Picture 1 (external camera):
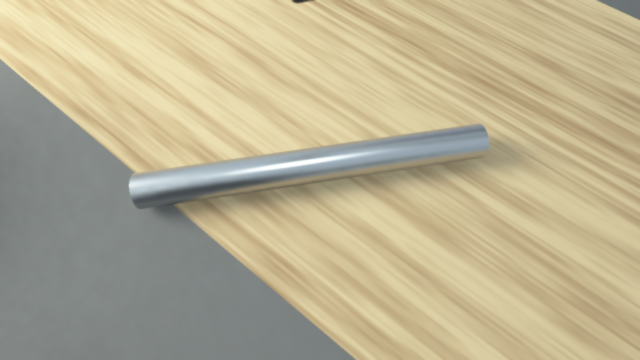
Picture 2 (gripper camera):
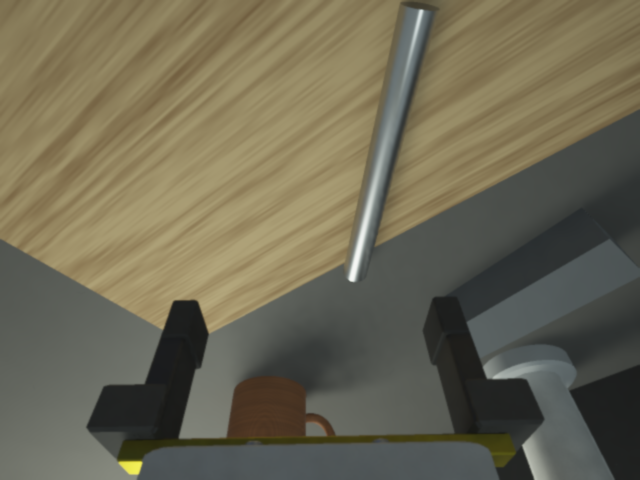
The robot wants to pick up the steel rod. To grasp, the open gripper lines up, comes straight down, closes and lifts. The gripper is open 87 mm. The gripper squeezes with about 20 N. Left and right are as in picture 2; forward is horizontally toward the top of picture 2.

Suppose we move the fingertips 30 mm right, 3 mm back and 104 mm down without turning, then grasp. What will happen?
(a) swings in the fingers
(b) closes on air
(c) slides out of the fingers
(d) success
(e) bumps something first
c

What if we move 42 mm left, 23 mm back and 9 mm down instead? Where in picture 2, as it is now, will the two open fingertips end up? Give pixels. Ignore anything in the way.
(125, 333) and (320, 330)

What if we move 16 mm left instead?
(162, 318) and (385, 315)

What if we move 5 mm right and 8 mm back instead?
(220, 329) and (435, 326)

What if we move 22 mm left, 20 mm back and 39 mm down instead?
(183, 278) and (357, 276)
